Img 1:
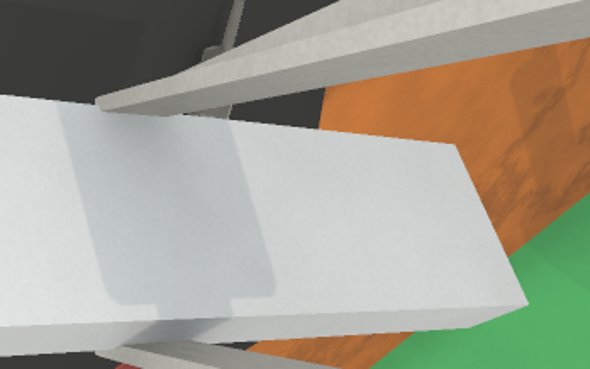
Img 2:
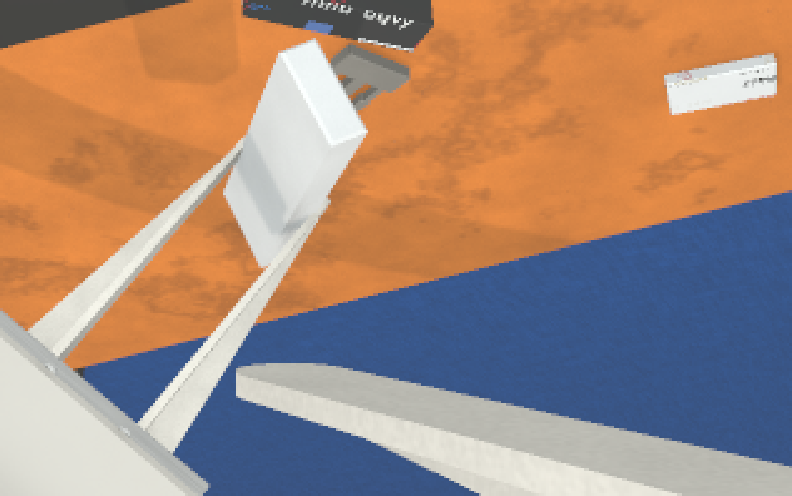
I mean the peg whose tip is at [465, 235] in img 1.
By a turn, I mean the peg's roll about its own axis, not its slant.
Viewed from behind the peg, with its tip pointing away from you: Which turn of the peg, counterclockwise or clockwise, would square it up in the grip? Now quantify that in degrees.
Clockwise, 26°
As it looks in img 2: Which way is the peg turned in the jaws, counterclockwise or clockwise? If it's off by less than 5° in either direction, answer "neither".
Clockwise
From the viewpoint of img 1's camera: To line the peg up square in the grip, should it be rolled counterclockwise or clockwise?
Clockwise
